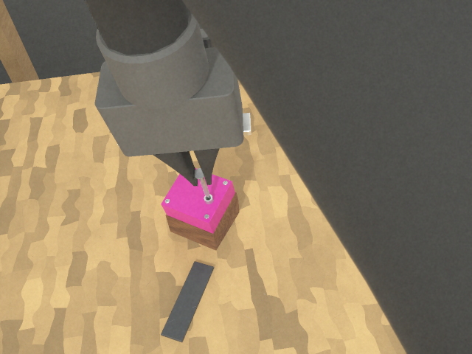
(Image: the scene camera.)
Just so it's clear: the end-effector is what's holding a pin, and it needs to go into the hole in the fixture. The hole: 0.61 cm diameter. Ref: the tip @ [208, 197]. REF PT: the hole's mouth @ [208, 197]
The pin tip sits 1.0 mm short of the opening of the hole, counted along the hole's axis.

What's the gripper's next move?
It's lined up and straight, so guide it straight in.
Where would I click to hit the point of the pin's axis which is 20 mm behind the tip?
[205, 188]
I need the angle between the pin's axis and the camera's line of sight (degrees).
31
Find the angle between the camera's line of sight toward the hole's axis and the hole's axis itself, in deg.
31
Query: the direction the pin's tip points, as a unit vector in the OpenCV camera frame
[0.12, 0.52, 0.84]
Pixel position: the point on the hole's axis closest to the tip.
[208, 197]
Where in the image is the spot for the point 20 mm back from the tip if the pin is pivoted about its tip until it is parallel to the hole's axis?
[205, 188]
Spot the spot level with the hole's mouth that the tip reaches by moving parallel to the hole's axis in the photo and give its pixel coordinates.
[208, 197]
